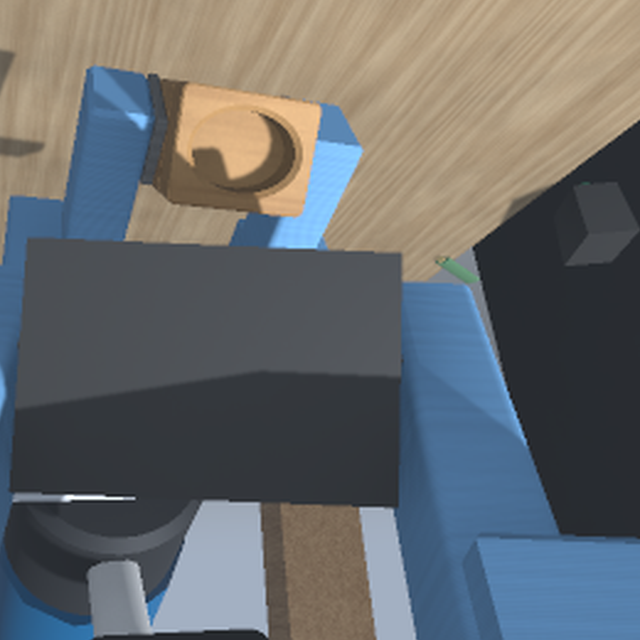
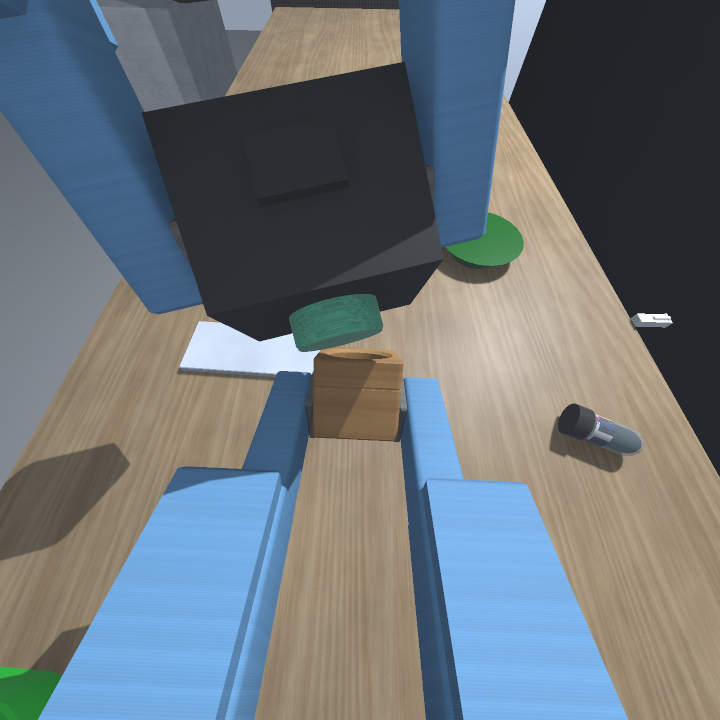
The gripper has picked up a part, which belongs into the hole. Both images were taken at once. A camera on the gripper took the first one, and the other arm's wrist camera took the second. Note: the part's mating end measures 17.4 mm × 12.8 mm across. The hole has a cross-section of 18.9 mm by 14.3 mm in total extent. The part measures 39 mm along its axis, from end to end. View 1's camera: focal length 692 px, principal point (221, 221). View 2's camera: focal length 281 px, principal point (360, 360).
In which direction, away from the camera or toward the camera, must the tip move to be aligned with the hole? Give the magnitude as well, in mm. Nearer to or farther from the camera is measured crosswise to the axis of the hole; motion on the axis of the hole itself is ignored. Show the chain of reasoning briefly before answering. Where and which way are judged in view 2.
View 2: tip at (341, 340), hole at (358, 353)
View 1: tip at (210, 343), hole at (246, 153)
Let g be the gap along the axis, d the offset away from view 2's camera, and s the offset to the right in view 2
s ≈ -4.3 mm
In view 2 it looks 2.3 mm out along the axis: 0.98 g + 0.18 d = 2.3
In view 1 it looks 31.5 mm across the axis (down is positive): -0.97 d - 0.25 s = 31.5
Solving: g = 8.1 mm, d = -31.4 mm
=> 31.4 mm away
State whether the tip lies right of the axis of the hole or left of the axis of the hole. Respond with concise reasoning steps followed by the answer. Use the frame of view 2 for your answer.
Tip at (341, 340), hole at (358, 353)
Gap along the axis ≈ 8.3 mm
Pushed straight in, it lands at (339, 381)
Its miss has a component of 17.0 px left
Scale that way ≈ 3.92 px/mm
Offset = 17.0 / 3.92 = 4.3 mm
=> Left
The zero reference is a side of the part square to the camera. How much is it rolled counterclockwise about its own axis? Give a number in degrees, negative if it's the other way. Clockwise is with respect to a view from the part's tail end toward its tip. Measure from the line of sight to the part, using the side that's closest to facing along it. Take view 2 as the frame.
1
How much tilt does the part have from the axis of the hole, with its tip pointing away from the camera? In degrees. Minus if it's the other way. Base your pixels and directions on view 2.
-17
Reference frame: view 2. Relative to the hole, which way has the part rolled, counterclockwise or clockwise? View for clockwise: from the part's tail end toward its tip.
Counterclockwise
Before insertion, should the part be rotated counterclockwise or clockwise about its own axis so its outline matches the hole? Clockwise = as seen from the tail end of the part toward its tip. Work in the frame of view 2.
Clockwise
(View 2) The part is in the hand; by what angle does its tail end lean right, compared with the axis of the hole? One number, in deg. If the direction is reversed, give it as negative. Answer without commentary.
-17
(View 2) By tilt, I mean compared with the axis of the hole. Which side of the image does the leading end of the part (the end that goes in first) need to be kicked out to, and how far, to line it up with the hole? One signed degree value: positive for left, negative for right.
17°
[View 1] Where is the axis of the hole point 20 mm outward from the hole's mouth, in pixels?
(289, 170)
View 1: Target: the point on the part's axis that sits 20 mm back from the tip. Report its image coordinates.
(210, 354)
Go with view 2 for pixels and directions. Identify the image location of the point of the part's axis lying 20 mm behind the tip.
(316, 245)
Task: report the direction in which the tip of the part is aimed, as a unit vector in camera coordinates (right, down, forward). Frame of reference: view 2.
[0.25, 0.96, -0.08]
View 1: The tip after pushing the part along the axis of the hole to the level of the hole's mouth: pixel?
(198, 325)
